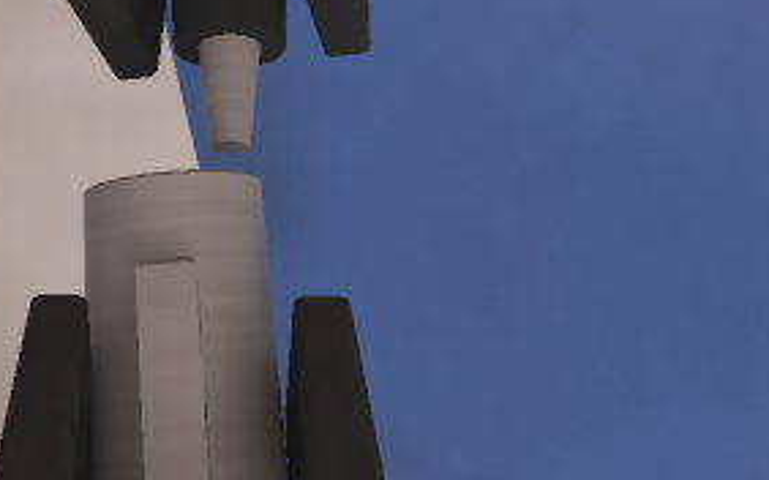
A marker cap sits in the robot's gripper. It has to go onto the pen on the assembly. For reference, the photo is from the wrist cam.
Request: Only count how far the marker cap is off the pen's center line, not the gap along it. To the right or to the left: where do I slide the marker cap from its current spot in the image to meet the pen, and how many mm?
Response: To the right, 5.7 mm
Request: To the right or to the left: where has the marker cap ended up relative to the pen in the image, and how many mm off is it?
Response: To the left, 5.7 mm
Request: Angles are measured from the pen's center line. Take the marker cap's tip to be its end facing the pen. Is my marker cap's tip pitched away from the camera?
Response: No.
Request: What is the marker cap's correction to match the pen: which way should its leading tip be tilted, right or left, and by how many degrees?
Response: Right, 5 degrees
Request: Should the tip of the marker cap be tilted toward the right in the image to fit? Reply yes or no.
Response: yes
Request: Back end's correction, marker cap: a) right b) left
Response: b
